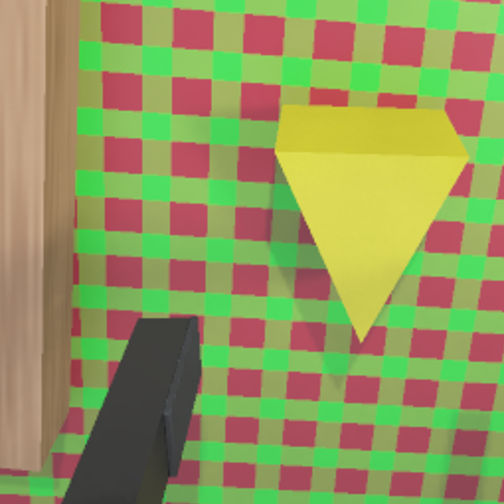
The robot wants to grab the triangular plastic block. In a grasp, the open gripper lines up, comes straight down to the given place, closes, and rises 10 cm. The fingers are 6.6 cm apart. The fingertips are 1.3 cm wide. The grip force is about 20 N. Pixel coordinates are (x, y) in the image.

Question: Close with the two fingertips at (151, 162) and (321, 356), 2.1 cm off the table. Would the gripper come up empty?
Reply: Yes
